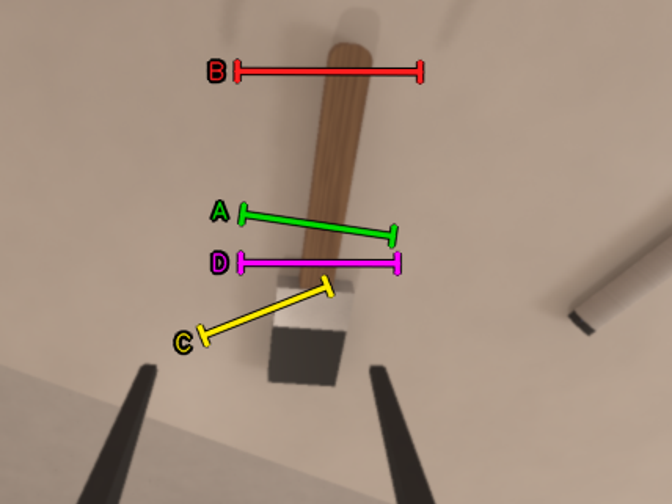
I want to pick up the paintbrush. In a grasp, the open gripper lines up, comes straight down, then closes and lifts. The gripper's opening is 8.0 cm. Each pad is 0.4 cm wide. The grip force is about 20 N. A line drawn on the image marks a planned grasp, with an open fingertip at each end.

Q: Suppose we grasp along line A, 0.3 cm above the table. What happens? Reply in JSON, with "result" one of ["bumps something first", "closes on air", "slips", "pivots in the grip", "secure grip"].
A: {"result": "secure grip"}
